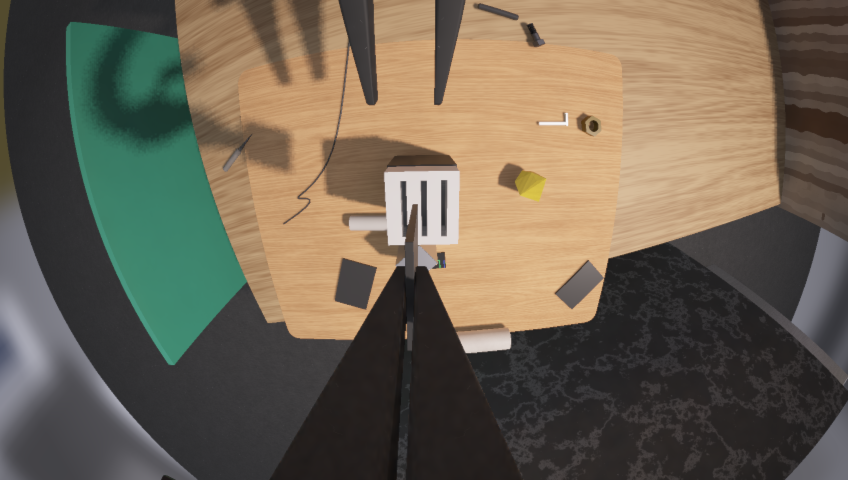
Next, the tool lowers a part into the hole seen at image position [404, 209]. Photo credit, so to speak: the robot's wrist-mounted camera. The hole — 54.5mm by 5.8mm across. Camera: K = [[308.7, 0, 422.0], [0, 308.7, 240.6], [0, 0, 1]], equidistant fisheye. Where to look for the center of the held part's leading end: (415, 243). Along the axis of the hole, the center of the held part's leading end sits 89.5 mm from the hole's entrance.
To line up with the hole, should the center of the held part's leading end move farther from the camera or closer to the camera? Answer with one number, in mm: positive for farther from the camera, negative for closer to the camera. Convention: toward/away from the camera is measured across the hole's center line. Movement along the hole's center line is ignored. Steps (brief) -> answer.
Leading end at (415, 243), hole at (404, 209)
Gap along the axis ≈ 89.5 mm
Pushed straight in, it lands at (417, 206)
Its miss has a component of 4.8 px closer to the camera
Scale that way ≈ 1.03 px/mm
Offset = 4.8 / 1.03 = 4.7 mm
So: 4.7

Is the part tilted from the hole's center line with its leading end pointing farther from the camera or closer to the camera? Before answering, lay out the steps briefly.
Leading end at (415, 243)
50 mm back along its center line: (412, 274)
If it were straight, that would be at (413, 280)
The difference has a component of 6.2 px closer to the camera
At about 1.74 px/mm, that's 6.2 / 1.74 = 3.6 mm
Its rear end leans asin(3.6 / 50) = 4° that way, so its leading end points farther from the camera
So: Farther
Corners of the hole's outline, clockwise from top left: (399, 181), (406, 180), (408, 236), (402, 237)
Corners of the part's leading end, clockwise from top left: (412, 204), (417, 204), (418, 279), (413, 279)
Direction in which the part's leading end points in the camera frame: [0.01, -0.30, 0.95]
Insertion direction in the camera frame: [0.00, -0.37, 0.93]
